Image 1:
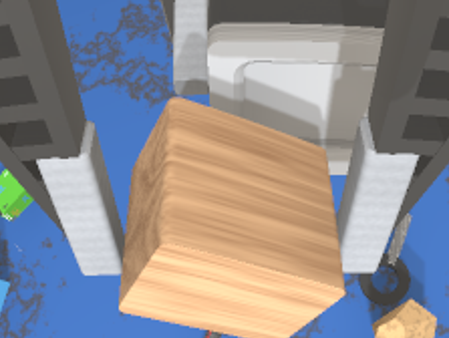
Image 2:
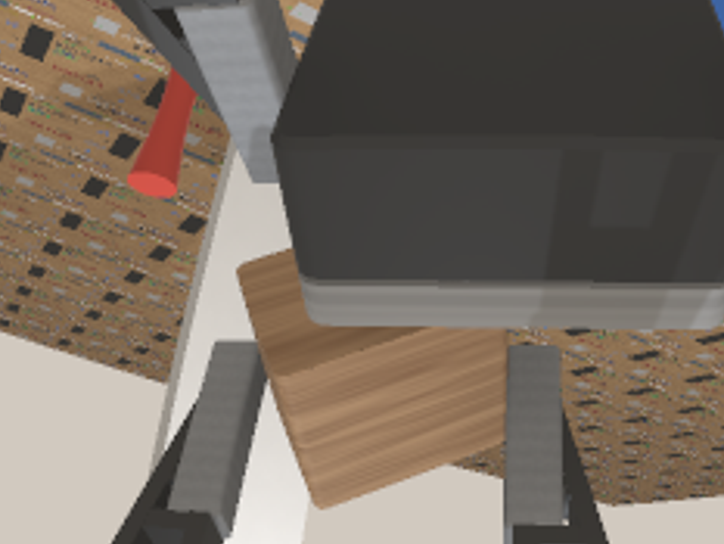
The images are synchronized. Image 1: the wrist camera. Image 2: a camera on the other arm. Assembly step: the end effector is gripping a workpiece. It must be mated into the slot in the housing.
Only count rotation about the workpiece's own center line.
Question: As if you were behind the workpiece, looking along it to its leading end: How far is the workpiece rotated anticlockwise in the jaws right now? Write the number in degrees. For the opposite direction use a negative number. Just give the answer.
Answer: -26
